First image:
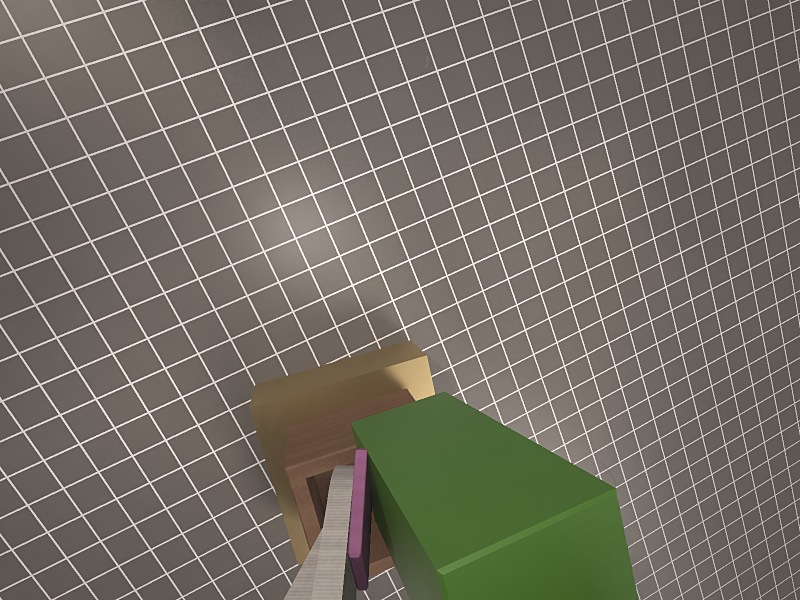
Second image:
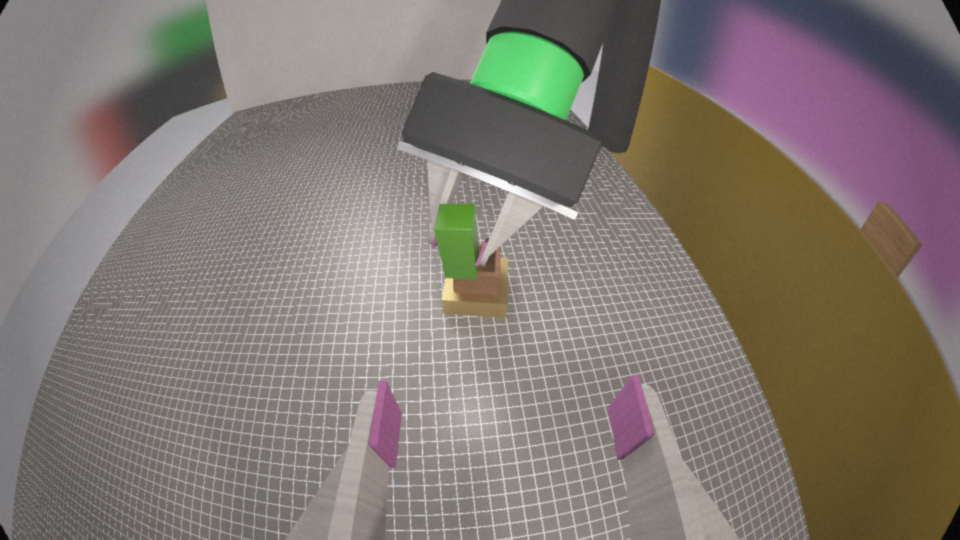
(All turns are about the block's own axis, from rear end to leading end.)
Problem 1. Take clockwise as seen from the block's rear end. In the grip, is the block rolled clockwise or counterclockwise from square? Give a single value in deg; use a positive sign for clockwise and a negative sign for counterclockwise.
-14

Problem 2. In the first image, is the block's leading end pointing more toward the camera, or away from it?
away

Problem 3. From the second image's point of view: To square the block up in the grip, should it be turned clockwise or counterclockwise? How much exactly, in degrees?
clockwise, 14 deg

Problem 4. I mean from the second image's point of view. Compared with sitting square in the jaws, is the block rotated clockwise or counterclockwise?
counterclockwise
